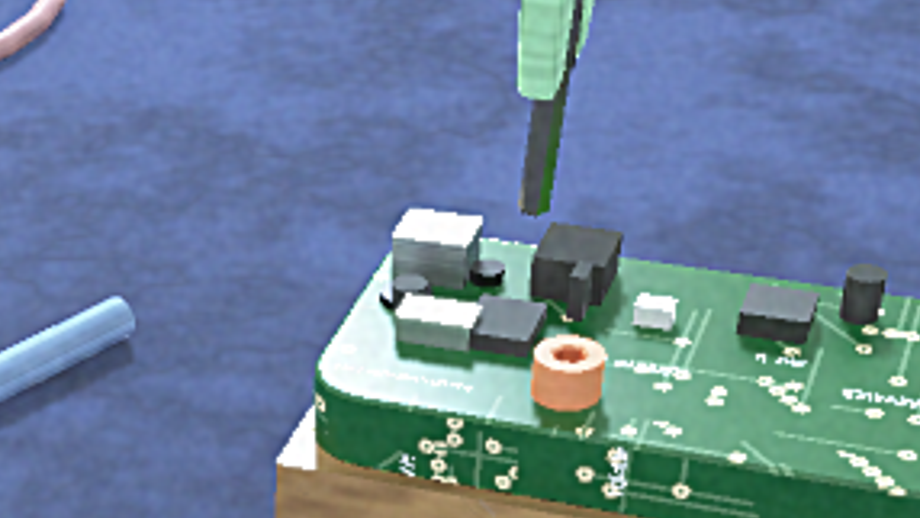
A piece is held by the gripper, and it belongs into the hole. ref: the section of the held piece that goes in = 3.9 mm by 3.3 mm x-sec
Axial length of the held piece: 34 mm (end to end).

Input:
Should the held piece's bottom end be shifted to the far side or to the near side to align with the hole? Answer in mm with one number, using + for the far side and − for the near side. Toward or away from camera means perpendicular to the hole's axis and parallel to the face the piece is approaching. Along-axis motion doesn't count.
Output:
-3
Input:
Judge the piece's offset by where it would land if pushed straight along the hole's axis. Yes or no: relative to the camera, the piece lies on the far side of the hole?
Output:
Yes
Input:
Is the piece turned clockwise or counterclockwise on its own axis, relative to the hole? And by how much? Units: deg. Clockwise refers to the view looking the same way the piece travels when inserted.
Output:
Hard to tell from this view: somewhere between 12° clockwise and 34° counterclockwise. I'd look again from closer, or from another side.
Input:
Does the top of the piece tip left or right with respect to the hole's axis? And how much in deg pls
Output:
Right, 3°
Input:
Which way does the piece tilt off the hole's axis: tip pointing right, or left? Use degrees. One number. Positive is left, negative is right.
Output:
3
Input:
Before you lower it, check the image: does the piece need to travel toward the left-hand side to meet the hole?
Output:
No
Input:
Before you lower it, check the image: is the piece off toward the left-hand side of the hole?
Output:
Yes
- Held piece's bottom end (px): (533, 209)
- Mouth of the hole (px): (570, 353)
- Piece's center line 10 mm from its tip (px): (544, 134)
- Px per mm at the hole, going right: 8.3
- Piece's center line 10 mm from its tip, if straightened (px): (540, 132)
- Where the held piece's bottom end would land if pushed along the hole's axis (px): (520, 338)
